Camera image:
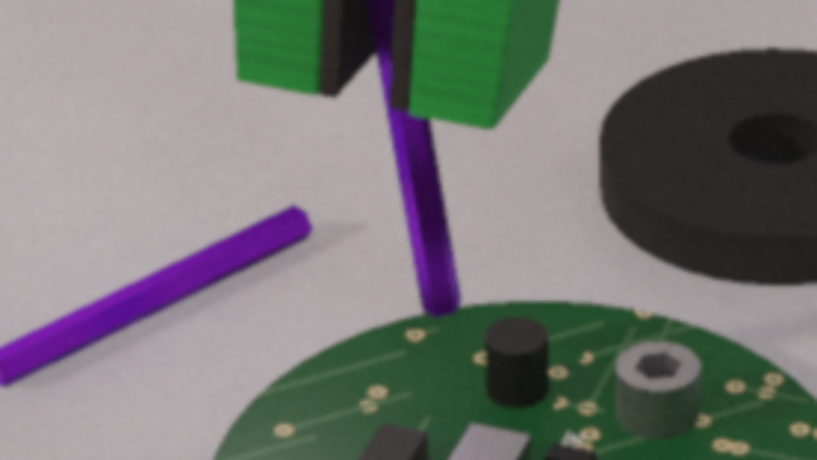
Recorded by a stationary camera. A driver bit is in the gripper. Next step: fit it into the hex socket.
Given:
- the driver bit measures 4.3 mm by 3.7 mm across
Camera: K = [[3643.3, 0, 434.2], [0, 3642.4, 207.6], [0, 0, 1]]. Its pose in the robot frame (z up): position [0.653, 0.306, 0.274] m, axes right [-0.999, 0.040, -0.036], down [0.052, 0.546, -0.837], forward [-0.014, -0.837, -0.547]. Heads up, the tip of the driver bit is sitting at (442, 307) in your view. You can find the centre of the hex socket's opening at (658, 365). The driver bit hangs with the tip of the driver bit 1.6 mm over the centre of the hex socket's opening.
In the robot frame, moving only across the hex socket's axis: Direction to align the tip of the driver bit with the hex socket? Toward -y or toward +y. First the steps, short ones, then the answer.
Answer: Move to the right ≈ 22.1 mm, along [-1.00, 0.05, 0.00]
Move further from the camera ≈ -8.9 mm, along [-0.05, -1.00, 0.00]
y: 22.1 × 0.05 + -8.9 × -1.0 = 10.0 mm
Final answer: +y

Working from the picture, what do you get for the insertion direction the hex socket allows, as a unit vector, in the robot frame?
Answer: [0.00, 0.00, -1.00]

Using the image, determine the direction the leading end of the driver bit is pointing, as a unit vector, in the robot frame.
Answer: [-0.11, 0.01, -0.99]

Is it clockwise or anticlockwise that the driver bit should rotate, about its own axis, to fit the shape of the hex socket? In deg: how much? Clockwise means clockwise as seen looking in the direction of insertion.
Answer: Unclear from this view: somewhere between 13° clockwise and 16° anticlockwise. A closer look or another angle would help.

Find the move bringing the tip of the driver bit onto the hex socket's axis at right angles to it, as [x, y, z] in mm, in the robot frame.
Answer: [-21.6, 10.1, 0.0]

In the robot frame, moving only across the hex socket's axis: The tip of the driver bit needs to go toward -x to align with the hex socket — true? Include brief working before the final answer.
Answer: Move to the right ≈ 22.1 mm, along [-1.00, 0.05, 0.00]
Move further from the camera ≈ -8.9 mm, along [-0.05, -1.00, 0.00]
x: 22.1 × -1.0 + -8.9 × -0.05 = -21.7 mm
Final answer: yes

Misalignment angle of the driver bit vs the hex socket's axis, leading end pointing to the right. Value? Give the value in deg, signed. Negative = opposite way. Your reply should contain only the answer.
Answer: 6

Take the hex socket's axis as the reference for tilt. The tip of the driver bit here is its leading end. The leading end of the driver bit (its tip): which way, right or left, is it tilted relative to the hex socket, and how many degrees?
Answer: Right, 6°

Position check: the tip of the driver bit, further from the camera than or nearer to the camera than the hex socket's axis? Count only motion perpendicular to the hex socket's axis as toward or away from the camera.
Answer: further

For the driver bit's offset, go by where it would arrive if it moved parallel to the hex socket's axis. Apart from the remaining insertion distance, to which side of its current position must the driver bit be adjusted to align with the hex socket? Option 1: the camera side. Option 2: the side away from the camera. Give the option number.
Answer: 1
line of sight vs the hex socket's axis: 54°
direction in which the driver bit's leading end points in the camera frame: [0.14, 0.83, 0.54]
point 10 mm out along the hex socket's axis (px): (657, 285)
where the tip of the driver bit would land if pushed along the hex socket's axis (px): (442, 320)
